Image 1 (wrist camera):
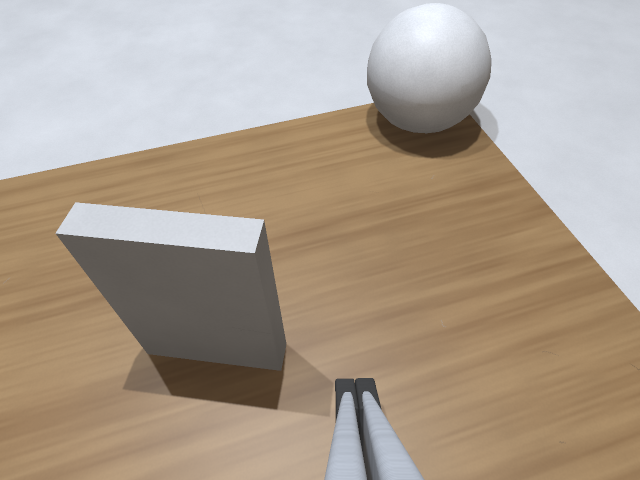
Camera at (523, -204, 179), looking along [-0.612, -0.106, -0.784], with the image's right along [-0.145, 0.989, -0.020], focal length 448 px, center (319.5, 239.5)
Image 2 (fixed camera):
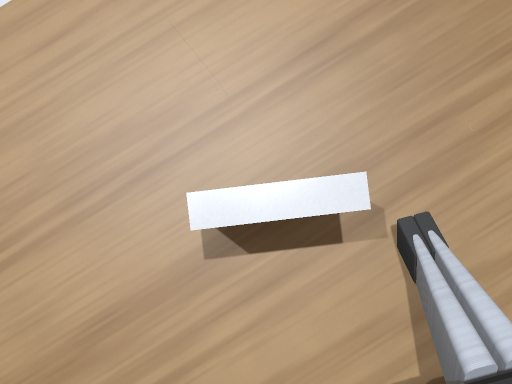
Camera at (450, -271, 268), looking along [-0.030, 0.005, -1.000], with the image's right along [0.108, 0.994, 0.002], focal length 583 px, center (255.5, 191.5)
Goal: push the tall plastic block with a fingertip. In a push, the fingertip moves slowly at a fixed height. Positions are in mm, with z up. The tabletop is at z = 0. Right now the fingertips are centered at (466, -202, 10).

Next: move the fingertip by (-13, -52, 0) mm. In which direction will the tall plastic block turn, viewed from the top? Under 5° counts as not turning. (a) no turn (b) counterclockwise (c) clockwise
b

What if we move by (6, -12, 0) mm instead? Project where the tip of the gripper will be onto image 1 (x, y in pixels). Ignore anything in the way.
(321, 414)

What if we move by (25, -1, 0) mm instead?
(345, 475)

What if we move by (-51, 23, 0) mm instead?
(419, 293)
